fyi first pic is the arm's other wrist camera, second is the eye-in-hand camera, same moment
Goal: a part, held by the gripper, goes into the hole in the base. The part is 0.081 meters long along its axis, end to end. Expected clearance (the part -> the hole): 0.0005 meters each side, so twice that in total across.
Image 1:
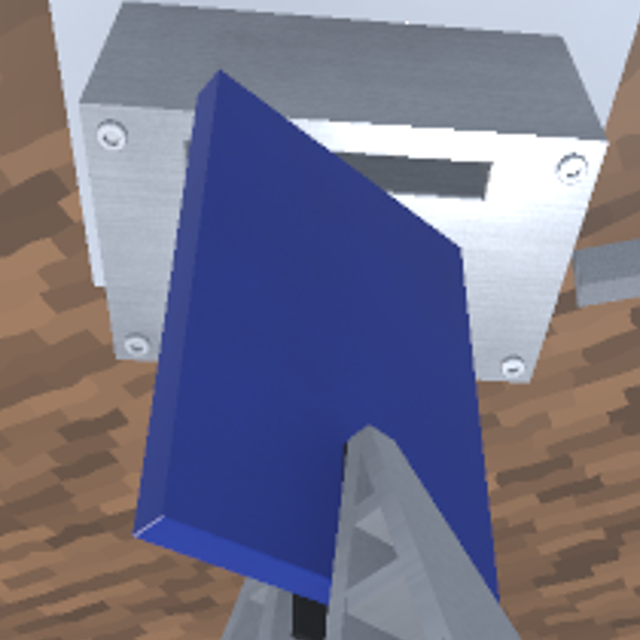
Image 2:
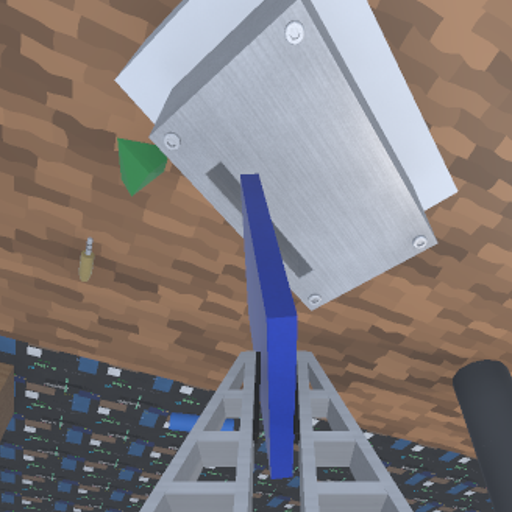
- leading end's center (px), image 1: (341, 177)
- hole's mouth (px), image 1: (338, 171)
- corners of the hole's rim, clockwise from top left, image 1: (185, 142), (492, 164), (484, 198), (187, 178)
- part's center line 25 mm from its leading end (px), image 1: (341, 279)
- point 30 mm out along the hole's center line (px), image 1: (339, 263)
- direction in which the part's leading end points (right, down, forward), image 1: [0.00, -0.84, 0.54]
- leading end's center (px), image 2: (252, 250)
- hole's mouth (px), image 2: (264, 226)
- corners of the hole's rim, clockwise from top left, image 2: (205, 174), (220, 162), (313, 270), (298, 278)
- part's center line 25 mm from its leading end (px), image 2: (259, 286)
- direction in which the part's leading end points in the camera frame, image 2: [-0.13, -0.65, 0.75]
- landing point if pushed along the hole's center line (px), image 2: (253, 233)
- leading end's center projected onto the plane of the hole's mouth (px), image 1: (340, 146)
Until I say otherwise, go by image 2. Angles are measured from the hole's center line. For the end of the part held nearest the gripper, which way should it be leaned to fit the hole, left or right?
left
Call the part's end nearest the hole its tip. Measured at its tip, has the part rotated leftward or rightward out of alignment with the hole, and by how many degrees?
Leftward, 7°
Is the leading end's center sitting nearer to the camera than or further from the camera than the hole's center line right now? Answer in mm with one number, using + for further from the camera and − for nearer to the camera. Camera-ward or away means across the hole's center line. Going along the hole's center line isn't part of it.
3
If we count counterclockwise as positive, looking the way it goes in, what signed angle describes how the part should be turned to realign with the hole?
37°
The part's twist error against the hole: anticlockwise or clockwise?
The twist error is clockwise.
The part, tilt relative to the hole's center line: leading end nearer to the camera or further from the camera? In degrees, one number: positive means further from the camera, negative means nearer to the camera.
7
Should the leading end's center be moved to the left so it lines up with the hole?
no
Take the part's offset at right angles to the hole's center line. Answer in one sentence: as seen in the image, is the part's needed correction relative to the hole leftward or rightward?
Its needed correction is rightward.
